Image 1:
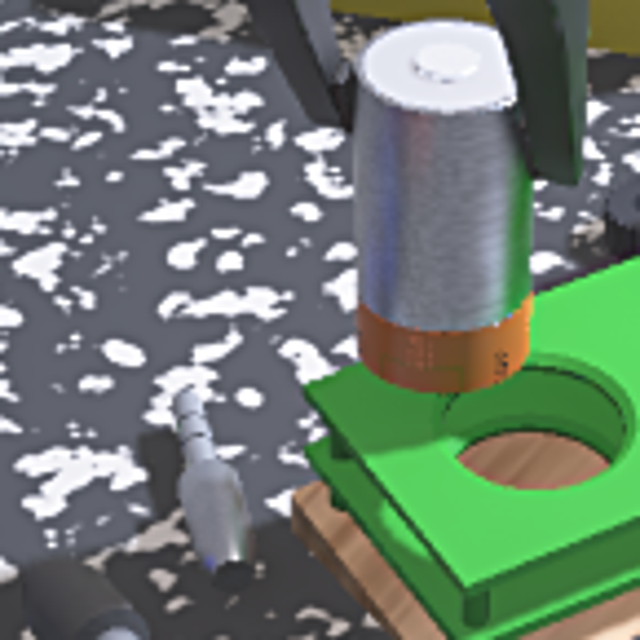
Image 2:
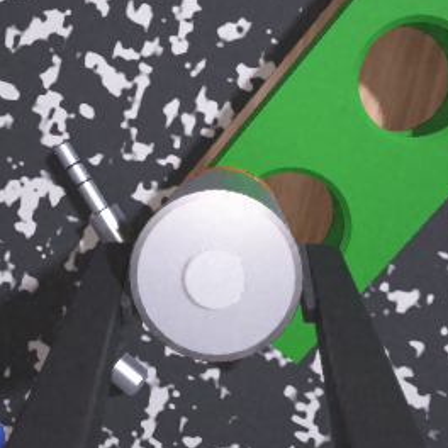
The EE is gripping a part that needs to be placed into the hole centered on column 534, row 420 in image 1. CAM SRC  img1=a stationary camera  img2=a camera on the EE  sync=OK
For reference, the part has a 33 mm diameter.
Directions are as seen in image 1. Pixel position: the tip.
[442, 343]
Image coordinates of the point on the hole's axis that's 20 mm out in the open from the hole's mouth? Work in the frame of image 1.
[537, 340]
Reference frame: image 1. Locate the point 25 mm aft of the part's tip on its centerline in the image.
[443, 233]
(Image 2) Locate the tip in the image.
[224, 221]
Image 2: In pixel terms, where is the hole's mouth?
[289, 228]
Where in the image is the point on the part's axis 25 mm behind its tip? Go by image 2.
[222, 238]
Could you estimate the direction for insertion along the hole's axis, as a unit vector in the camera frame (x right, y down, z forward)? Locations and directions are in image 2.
[0.01, -0.15, 0.99]
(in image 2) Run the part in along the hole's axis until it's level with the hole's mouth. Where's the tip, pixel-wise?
[224, 213]
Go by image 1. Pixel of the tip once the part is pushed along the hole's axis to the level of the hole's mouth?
[441, 378]
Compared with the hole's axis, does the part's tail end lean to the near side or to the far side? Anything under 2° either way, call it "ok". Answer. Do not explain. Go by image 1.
far side
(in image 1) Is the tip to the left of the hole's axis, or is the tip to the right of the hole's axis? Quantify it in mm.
17.7 mm left
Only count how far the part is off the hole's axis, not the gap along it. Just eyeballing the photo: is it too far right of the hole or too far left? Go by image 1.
It's too far left.
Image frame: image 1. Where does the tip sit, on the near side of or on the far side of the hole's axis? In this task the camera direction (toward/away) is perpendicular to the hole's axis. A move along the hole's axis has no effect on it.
far side
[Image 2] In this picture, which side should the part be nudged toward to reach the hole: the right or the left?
It should be nudged toward the right.
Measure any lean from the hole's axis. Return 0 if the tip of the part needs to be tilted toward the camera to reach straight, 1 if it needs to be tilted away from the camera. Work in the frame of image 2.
0
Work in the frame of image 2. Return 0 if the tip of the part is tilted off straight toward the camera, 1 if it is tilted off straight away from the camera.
1
